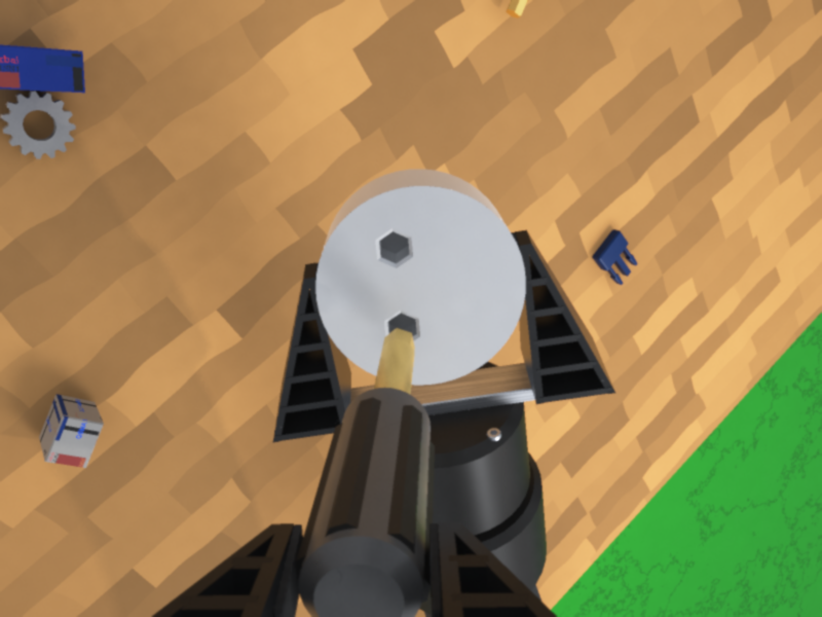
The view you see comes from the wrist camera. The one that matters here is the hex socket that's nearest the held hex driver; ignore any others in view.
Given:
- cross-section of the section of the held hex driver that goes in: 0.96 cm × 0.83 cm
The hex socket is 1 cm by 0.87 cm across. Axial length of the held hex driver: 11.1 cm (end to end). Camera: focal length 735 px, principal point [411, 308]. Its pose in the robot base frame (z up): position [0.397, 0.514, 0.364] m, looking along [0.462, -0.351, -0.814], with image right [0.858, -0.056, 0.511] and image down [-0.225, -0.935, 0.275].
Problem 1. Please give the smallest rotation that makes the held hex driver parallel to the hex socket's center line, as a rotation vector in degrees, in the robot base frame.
[1, 4, 1]
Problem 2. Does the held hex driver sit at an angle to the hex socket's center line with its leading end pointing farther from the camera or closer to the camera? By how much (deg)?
1° farther
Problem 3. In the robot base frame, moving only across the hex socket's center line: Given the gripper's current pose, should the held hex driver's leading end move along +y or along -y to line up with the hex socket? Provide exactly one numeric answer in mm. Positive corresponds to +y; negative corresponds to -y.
1.7
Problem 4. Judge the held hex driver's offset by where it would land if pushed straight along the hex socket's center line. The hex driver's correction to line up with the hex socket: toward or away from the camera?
Toward
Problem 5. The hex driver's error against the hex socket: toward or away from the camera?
Away
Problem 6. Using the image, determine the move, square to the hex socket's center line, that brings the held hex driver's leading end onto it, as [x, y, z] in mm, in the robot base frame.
[0.8, 1.7, 0.5]
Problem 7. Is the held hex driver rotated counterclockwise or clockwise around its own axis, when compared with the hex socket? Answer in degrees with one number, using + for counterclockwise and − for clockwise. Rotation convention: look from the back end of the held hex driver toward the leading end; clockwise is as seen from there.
6
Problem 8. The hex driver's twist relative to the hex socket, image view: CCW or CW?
CCW
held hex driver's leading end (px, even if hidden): [399, 341]
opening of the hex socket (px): [402, 329]
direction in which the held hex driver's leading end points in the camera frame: [0.04, -0.33, 0.94]
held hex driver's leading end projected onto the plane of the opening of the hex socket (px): [399, 334]
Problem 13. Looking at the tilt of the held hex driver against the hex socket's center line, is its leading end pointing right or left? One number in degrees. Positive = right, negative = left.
4
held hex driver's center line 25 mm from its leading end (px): [394, 376]
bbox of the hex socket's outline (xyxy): [387, 314, 416, 343]
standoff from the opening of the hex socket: 5.9 mm
